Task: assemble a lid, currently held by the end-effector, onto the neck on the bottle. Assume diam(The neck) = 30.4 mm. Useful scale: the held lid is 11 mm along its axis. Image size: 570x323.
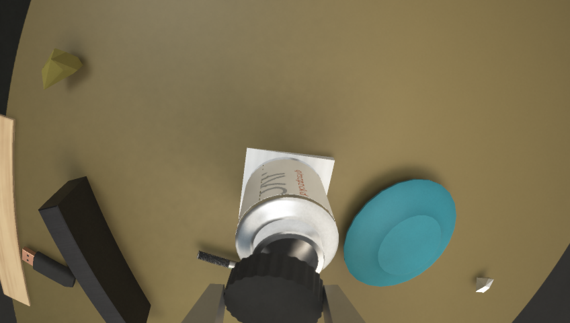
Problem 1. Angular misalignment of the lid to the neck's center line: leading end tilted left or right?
right
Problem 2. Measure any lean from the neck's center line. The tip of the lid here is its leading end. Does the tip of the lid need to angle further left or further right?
Further left
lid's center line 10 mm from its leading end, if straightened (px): [276, 303]
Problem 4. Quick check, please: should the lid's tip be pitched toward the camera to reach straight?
No
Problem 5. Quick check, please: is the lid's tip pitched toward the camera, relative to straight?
Yes
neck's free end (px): [288, 262]
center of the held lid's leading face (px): [276, 285]
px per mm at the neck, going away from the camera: 1.9
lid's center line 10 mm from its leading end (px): [272, 305]
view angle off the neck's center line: 38°
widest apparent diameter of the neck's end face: 71 px
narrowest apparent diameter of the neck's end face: 54 px
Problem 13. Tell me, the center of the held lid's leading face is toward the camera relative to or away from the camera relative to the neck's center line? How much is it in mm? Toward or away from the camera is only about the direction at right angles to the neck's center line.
away, 3 mm
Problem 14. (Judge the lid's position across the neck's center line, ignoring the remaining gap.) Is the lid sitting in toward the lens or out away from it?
out
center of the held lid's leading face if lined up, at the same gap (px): [289, 278]
